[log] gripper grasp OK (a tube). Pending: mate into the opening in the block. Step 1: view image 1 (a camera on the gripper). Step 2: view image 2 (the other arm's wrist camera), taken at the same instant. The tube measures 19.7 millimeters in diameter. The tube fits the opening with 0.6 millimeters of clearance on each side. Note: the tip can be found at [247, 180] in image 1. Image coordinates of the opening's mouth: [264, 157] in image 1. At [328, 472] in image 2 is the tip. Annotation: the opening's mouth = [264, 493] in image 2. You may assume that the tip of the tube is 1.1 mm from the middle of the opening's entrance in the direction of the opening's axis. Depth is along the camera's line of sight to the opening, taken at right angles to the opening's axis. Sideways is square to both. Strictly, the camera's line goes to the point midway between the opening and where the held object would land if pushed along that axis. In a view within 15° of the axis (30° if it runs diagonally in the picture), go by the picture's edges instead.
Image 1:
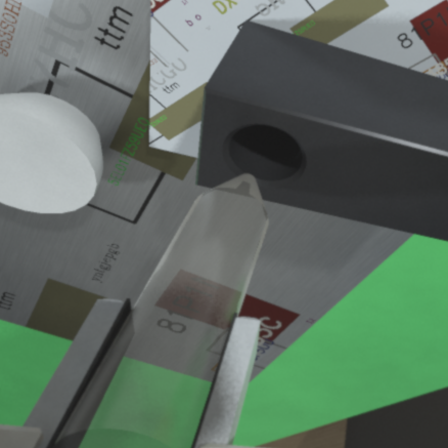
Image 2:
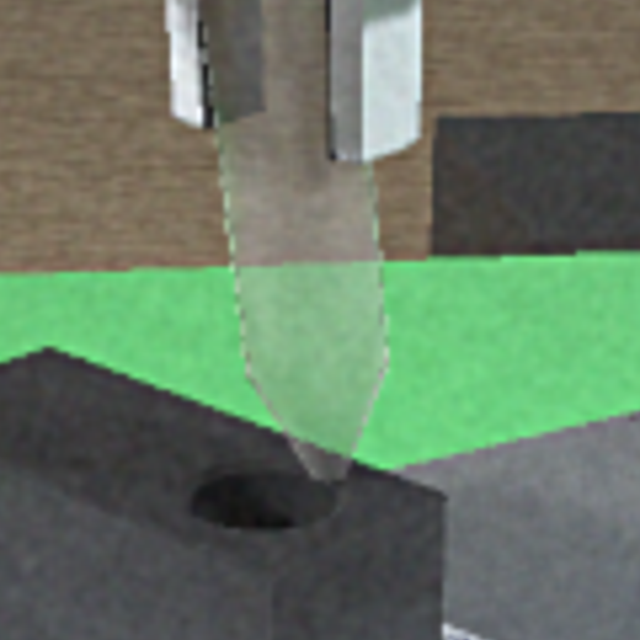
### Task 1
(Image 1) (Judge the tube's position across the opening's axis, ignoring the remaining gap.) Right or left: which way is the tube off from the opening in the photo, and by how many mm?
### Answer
Left, 2.3 mm
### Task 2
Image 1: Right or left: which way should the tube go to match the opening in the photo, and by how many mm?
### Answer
Right, 2.3 mm
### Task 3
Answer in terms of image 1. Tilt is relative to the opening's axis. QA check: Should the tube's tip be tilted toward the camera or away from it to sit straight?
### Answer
The tip should be tilted 9° toward the camera.
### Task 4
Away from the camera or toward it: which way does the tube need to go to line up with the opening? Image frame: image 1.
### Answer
toward
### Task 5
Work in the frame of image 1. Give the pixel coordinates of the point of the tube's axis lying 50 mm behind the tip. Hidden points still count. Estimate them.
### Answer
[186, 316]
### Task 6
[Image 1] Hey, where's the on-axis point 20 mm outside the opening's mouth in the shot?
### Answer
[246, 207]
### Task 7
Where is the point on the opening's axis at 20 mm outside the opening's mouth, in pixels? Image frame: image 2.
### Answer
[262, 360]
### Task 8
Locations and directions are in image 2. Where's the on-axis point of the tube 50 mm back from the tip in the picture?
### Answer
[294, 144]
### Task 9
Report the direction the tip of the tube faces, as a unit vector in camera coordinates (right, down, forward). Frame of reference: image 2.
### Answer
[0.02, 0.83, 0.56]
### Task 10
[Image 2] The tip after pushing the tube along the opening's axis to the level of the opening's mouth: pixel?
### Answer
[328, 479]
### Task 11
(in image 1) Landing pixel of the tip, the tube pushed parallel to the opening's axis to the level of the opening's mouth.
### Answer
[248, 178]
